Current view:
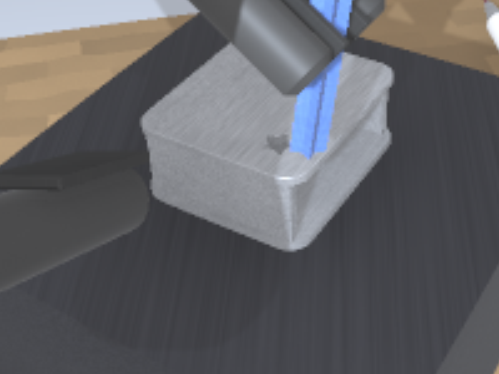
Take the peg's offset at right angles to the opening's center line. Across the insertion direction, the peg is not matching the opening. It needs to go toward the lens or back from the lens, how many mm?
Back from the lens, 25.1 mm.
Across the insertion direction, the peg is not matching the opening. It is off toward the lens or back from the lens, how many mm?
Toward the lens, 25.1 mm.
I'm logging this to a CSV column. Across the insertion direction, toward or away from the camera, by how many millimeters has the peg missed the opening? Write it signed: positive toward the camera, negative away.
25.1
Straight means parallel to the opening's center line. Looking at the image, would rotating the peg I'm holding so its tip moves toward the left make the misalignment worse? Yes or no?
Yes
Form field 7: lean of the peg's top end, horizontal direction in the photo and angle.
Right, 7°
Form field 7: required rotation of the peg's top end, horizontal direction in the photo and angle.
Left, 7°
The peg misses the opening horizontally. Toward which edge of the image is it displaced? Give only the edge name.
right
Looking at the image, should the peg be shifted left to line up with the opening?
Yes
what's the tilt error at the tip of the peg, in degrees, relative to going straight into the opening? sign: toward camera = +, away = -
-7°
